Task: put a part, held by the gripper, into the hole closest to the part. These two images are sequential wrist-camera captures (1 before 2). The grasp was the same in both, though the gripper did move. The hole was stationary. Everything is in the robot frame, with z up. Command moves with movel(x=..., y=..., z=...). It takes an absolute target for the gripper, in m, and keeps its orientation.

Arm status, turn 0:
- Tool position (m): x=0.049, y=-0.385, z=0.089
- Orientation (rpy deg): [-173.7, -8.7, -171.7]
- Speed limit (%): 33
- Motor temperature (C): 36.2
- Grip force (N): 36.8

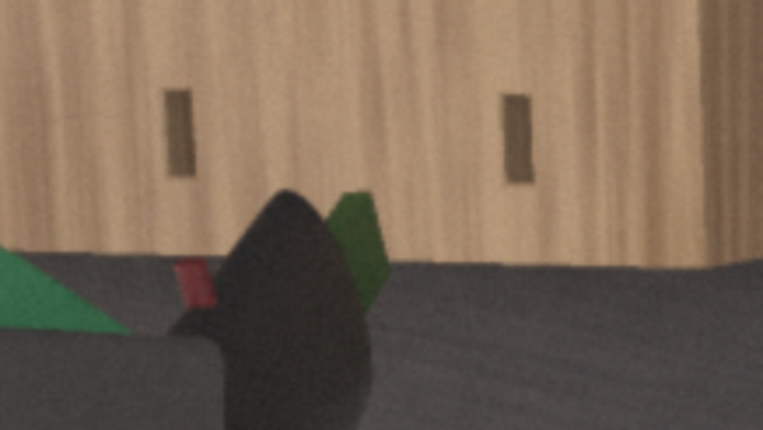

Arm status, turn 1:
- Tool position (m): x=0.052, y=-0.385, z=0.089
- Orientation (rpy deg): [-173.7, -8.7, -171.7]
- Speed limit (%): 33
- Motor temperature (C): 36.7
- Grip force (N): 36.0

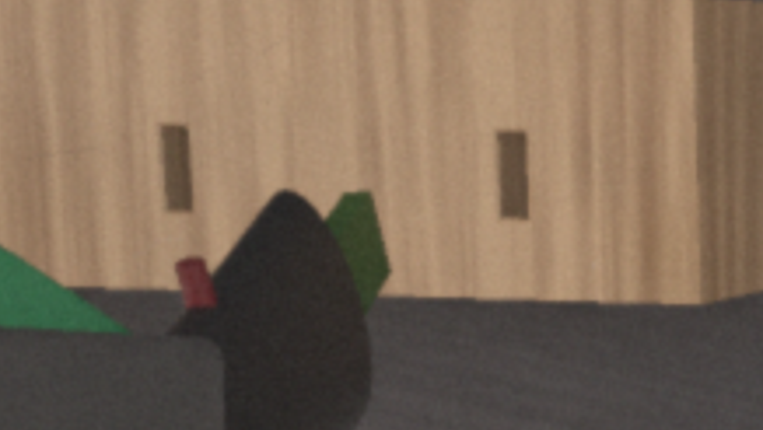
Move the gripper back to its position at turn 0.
movel(x=0.049, y=-0.385, z=0.089)

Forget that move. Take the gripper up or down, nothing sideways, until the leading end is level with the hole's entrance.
movel(x=0.052, y=-0.385, z=0.069)
